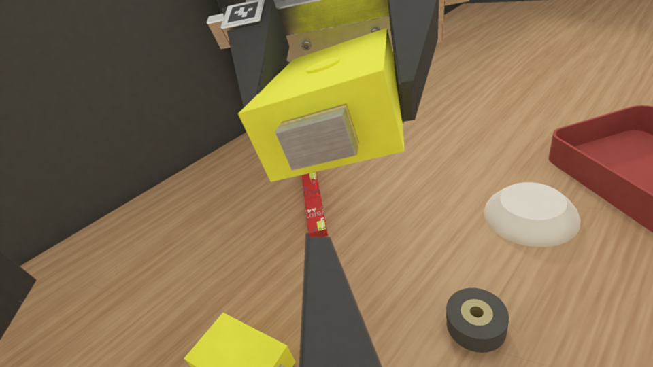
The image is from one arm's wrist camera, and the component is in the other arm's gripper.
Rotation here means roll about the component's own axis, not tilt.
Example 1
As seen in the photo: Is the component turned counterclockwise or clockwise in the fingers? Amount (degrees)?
8 degrees counterclockwise
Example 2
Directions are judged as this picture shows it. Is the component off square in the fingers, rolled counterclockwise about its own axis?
Yes
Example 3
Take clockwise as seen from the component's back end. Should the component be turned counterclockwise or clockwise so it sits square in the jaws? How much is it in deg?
8 degrees counterclockwise
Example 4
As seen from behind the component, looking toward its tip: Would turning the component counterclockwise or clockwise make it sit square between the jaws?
Counterclockwise
